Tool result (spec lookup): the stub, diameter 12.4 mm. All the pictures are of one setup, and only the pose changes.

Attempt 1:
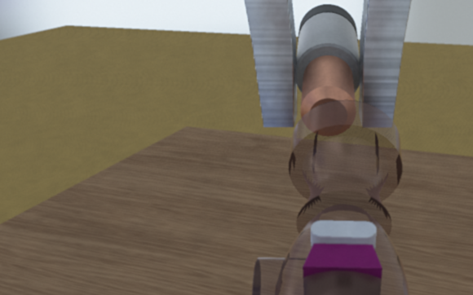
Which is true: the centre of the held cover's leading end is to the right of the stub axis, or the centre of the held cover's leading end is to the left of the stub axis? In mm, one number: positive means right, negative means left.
+4
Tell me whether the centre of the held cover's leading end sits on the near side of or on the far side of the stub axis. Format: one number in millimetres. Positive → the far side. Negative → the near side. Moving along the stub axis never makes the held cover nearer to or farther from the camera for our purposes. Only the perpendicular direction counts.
0
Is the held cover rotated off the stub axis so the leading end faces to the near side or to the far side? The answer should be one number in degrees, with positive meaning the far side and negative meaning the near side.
-10
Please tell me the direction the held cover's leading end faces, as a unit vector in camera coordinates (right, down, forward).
[0.00, -0.65, 0.76]
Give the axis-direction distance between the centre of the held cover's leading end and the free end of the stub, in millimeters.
13 mm

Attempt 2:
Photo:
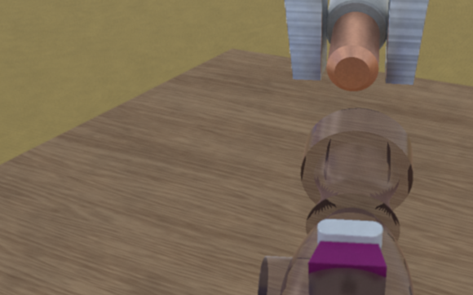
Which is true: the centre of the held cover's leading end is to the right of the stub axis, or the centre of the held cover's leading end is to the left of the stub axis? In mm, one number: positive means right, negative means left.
+3
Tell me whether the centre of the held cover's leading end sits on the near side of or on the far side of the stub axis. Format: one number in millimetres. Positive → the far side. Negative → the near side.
+3
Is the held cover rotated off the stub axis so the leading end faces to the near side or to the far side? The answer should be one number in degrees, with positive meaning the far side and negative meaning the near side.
0
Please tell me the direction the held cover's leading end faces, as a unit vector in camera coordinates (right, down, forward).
[0.04, -0.60, 0.80]
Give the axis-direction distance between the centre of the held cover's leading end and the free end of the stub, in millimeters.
27 mm

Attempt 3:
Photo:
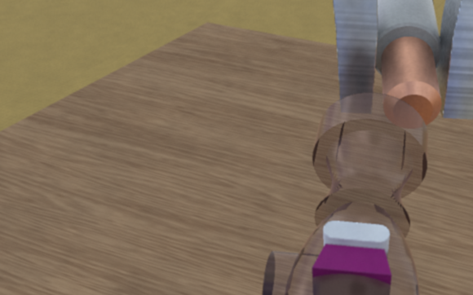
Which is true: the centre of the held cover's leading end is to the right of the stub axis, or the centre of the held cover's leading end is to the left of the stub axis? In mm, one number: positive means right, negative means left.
-9
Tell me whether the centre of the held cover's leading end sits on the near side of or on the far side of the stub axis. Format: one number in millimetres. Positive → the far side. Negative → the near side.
-1
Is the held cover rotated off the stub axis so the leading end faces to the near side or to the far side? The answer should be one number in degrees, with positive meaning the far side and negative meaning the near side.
-2
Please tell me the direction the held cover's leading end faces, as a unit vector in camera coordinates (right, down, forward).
[0.10, -0.68, 0.72]
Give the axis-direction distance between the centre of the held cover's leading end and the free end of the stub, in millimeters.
9 mm

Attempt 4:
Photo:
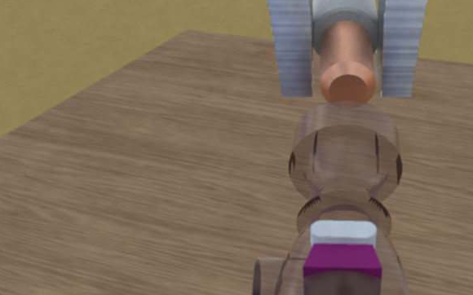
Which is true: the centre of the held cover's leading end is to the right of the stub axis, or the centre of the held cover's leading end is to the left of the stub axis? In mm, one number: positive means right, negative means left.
-1
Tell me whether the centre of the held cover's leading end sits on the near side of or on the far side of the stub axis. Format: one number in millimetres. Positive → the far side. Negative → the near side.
+2
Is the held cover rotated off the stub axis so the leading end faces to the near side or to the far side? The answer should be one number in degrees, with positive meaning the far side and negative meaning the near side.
0
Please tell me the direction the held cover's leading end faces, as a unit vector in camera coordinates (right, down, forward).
[0.00, -0.65, 0.76]
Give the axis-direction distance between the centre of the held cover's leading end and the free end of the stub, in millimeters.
16 mm

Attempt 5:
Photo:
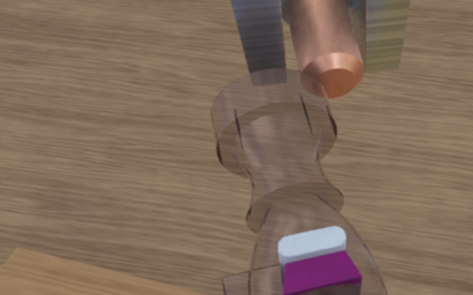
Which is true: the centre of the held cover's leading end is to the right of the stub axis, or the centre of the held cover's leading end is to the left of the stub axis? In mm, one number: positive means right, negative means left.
-13
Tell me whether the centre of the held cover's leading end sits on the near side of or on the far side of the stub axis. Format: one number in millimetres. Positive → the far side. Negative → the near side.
+1
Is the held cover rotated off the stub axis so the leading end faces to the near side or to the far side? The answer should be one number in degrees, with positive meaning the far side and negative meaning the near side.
+1
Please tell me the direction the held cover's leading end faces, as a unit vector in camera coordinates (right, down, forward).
[-0.27, -0.79, 0.55]
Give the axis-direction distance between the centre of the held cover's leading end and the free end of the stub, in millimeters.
2 mm

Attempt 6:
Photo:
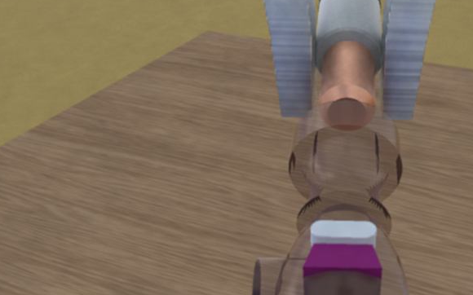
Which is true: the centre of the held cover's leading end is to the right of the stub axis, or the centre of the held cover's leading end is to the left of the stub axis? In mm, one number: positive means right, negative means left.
0
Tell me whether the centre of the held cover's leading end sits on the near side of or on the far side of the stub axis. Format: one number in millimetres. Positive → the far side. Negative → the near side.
0
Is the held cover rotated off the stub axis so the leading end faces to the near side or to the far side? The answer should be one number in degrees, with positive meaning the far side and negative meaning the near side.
0
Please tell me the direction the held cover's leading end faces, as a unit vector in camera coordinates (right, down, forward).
[0.00, -0.65, 0.76]
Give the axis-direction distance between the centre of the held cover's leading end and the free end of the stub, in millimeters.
11 mm

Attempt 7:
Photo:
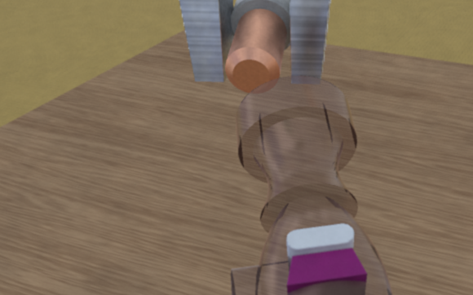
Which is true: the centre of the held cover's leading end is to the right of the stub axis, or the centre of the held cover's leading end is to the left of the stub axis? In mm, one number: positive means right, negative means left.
+10
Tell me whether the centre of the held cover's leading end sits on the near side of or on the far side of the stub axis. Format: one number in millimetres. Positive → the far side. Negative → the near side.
-8
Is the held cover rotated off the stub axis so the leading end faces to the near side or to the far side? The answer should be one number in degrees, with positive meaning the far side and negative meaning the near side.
-8
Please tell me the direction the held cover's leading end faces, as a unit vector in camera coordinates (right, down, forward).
[-0.19, -0.76, 0.62]
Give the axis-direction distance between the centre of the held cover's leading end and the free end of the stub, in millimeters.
24 mm
